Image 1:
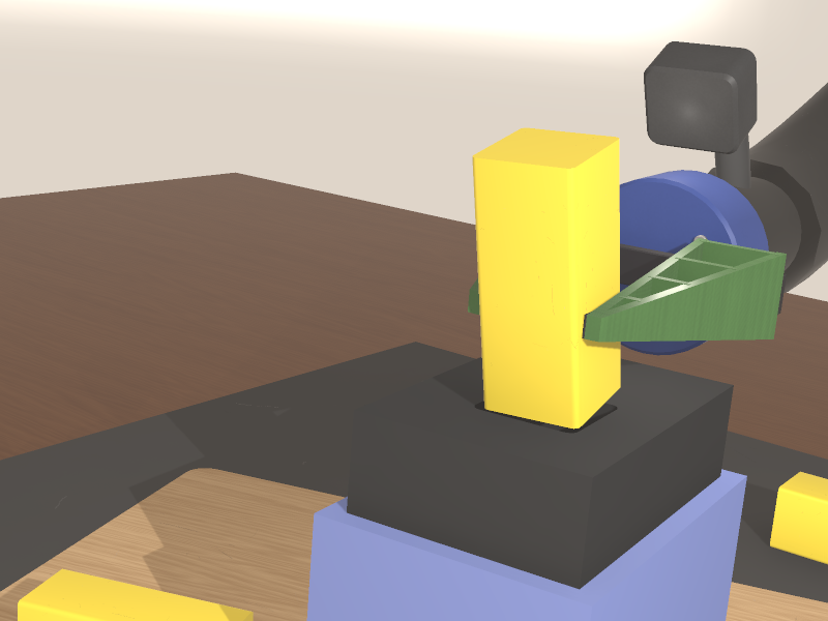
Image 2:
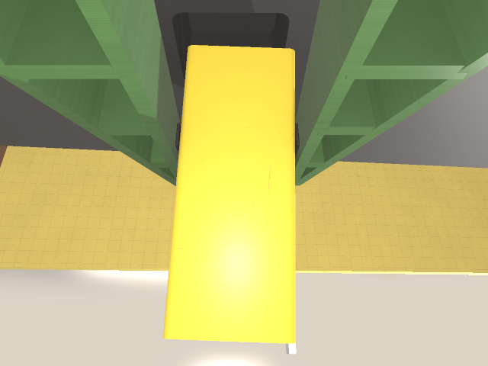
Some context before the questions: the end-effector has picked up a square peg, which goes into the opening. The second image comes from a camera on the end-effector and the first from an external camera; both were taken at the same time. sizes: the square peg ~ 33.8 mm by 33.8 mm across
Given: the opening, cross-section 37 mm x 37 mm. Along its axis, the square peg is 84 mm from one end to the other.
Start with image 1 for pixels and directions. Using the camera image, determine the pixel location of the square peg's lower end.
x=553, y=396
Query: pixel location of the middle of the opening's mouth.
x=546, y=407
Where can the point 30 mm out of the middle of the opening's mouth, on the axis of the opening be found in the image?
x=556, y=319
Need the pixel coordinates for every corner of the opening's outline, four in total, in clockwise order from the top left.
x=470, y=407, x=522, y=382, x=621, y=407, x=573, y=434
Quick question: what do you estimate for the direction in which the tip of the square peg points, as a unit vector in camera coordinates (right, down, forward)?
[0.06, 0.92, 0.39]
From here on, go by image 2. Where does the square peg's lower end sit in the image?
x=241, y=76
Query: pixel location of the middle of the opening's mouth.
x=231, y=58
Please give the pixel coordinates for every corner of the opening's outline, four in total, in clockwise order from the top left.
x=170, y=12, x=290, y=13, x=277, y=93, x=186, y=92
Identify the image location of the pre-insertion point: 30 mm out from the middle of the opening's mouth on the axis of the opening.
x=231, y=129
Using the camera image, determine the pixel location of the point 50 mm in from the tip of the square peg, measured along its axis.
x=235, y=215
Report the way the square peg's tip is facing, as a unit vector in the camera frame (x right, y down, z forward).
[0.04, -0.97, 0.24]
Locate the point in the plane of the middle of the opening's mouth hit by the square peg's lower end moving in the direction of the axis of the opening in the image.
x=241, y=65
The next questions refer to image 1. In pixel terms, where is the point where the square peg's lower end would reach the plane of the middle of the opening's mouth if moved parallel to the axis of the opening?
x=551, y=411
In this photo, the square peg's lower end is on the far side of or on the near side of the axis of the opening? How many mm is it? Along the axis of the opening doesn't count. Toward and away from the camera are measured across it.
Near side, 4 mm
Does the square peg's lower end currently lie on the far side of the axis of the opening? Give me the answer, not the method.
No
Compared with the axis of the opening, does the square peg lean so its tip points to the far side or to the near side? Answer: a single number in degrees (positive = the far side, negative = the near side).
9
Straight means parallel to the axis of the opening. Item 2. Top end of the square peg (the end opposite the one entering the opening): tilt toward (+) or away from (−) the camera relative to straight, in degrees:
9°
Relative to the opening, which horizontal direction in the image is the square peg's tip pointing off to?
Right
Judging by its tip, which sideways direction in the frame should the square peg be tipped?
Left
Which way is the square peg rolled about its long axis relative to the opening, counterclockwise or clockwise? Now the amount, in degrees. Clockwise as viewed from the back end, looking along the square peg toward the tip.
0°
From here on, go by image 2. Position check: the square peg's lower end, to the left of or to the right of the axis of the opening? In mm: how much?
Right, 3 mm
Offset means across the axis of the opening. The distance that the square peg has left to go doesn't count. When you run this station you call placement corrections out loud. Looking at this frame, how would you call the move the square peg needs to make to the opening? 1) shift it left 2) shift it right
1
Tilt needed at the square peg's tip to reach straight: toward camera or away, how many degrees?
Away, 11°
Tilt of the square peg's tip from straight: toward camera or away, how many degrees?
Toward, 11°
